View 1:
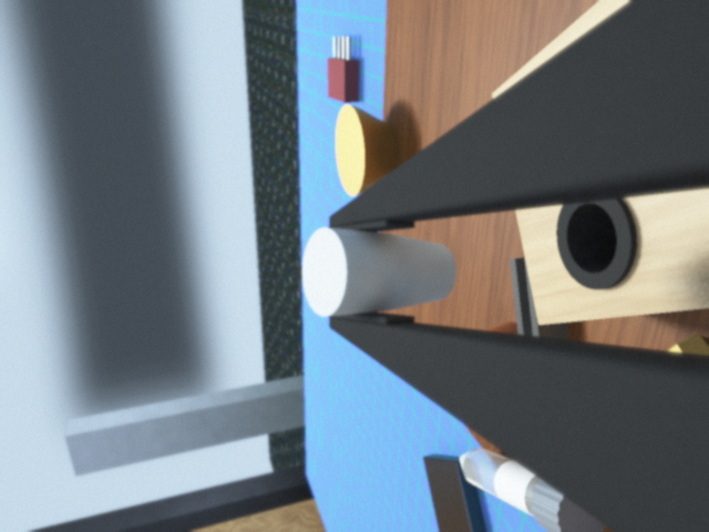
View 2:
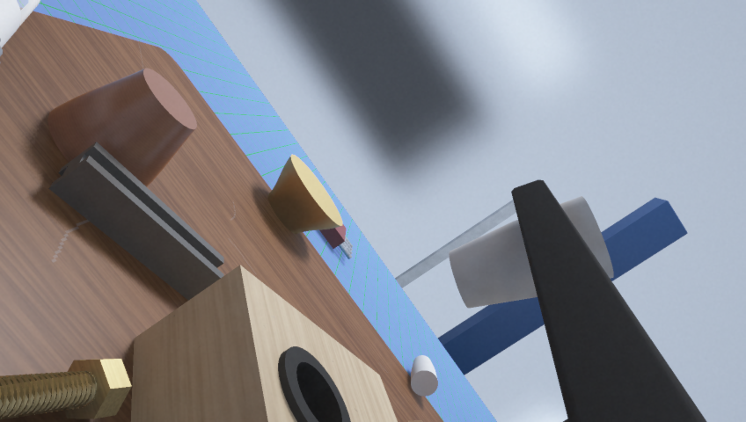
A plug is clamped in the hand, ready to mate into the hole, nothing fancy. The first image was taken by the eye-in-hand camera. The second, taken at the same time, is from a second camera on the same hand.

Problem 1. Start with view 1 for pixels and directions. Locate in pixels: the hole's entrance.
(590, 238)
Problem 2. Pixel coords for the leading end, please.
(436, 272)
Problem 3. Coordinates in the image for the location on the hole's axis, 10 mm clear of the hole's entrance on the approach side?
(551, 243)
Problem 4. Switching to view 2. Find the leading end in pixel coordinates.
(459, 279)
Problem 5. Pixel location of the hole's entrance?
(320, 396)
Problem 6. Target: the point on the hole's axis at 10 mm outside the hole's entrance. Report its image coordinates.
(361, 369)
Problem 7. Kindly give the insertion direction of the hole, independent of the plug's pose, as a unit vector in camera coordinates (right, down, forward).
[-0.82, 0.56, 0.10]
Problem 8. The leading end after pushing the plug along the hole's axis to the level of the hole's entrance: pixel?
(309, 377)
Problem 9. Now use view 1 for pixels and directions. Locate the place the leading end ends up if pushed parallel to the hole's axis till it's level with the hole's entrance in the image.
(581, 251)
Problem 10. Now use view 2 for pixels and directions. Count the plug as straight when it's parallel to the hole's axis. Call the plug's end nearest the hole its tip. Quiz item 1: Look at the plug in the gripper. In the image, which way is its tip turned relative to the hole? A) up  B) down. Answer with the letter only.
A
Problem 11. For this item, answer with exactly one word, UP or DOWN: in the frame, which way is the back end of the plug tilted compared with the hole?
DOWN
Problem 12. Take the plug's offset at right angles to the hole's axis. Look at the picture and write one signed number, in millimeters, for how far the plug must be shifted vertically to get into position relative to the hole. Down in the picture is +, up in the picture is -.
+4 mm
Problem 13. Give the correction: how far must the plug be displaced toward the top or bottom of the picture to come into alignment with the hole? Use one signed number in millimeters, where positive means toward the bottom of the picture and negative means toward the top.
+4 mm
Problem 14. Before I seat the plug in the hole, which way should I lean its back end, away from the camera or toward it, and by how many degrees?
Away from the camera, by 6 degrees.
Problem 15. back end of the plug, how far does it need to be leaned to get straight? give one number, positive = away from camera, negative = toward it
+6°
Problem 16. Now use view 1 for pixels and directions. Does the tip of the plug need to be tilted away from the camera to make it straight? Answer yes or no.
no
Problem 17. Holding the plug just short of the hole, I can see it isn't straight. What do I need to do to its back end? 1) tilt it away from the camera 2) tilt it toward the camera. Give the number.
1
